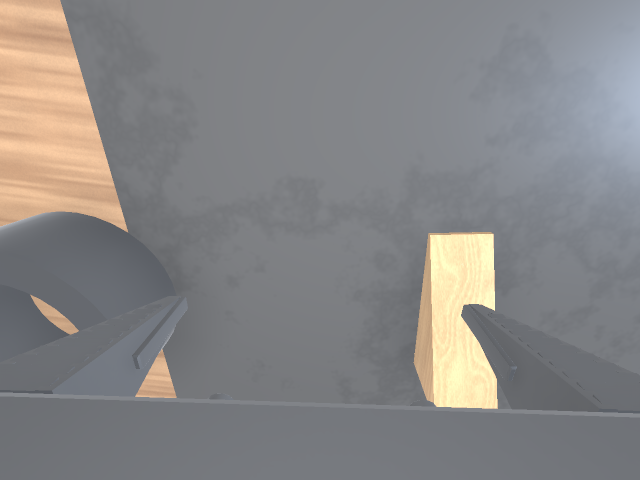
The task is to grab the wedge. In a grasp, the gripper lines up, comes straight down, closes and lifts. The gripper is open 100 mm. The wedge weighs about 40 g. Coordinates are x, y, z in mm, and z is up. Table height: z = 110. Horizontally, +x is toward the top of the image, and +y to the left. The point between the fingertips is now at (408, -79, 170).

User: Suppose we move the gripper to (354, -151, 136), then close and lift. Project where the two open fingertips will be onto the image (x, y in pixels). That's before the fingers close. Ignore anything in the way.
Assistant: (365, 350) and (552, 356)

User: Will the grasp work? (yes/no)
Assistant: yes
